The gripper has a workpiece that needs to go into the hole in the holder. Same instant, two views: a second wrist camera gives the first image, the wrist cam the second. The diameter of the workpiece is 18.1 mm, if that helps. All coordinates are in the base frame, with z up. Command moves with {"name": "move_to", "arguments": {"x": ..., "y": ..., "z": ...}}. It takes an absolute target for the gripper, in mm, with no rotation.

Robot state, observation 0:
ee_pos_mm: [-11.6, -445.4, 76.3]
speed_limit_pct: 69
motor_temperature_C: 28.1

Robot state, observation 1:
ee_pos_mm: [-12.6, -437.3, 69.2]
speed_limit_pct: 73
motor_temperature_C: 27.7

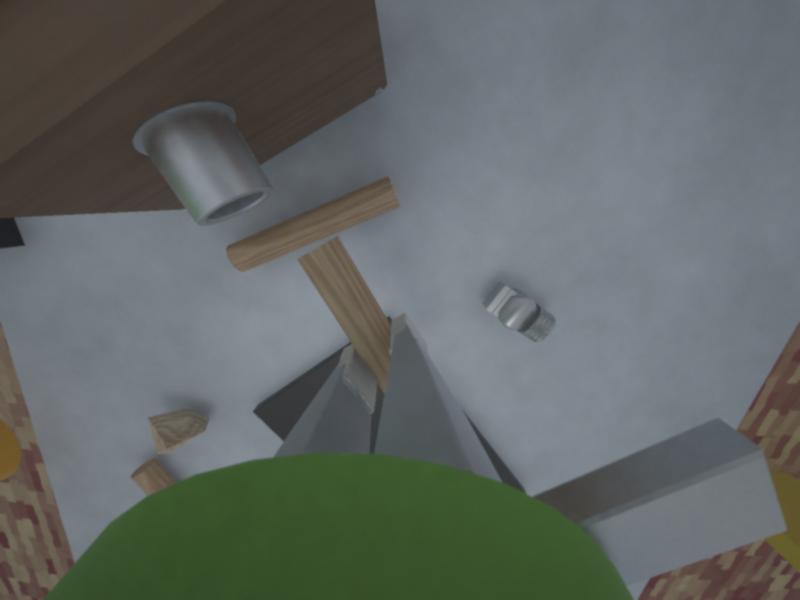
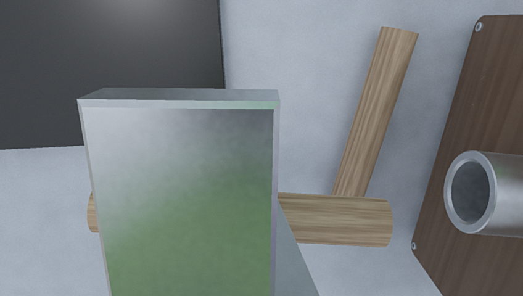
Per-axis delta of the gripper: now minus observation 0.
[-1.0, 8.1, -7.1]

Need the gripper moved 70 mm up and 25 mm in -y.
{"name": "move_to", "arguments": {"x": -12.6, "y": -462.3, "z": 139.2}}
